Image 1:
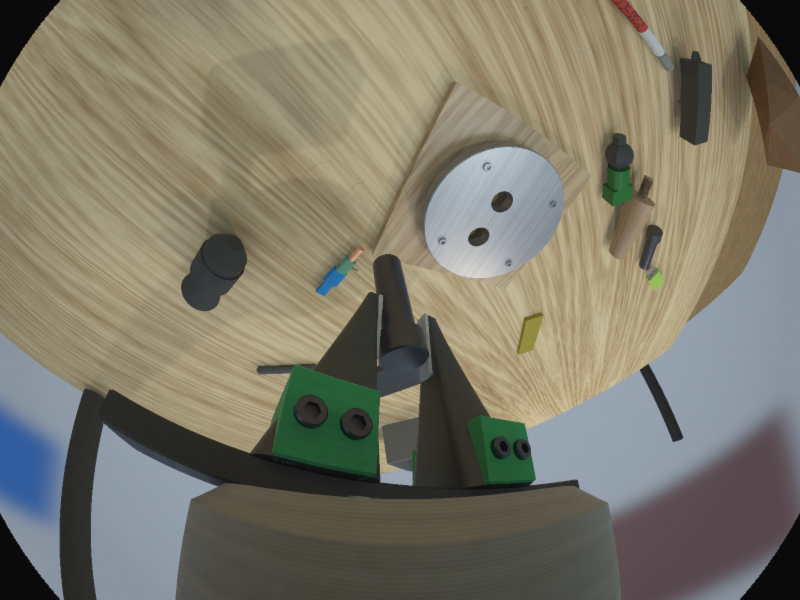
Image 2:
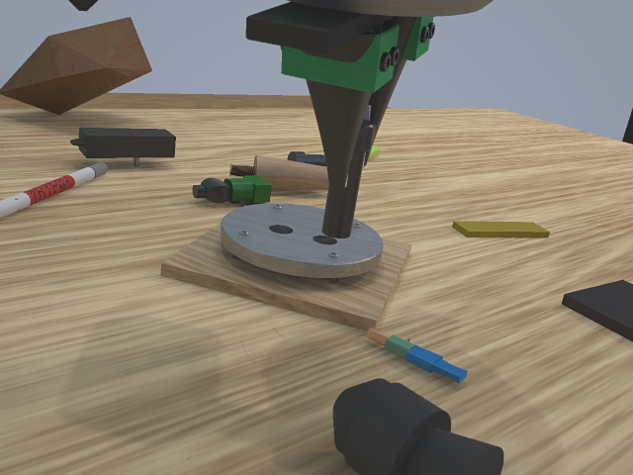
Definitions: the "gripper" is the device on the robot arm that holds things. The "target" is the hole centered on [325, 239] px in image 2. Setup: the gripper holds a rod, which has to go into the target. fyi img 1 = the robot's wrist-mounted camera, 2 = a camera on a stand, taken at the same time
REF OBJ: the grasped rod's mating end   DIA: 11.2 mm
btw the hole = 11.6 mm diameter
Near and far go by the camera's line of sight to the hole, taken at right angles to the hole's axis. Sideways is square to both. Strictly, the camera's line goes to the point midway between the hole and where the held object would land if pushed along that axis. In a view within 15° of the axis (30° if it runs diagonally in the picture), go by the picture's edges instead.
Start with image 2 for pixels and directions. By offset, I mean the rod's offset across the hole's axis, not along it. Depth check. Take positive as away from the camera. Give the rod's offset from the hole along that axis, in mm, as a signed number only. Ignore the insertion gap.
-48.1
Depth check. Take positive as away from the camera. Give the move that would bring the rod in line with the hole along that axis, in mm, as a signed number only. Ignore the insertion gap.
+48.1
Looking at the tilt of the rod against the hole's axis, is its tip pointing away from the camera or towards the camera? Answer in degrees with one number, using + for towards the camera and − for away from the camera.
0
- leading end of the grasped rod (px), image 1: [386, 265]
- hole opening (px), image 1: [478, 237]
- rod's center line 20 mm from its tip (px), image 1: [393, 302]
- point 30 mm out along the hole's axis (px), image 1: [503, 278]
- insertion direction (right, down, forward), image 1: [-0.15, -0.73, 0.67]
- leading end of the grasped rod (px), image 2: [336, 232]
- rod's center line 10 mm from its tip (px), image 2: [340, 208]
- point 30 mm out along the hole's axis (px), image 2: [335, 177]
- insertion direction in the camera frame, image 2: [-0.14, 0.92, 0.35]
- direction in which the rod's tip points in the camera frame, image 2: [-0.14, 0.92, 0.35]
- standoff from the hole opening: 2.18 cm
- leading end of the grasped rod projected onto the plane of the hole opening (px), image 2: [327, 284]
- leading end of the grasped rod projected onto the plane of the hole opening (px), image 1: [381, 234]
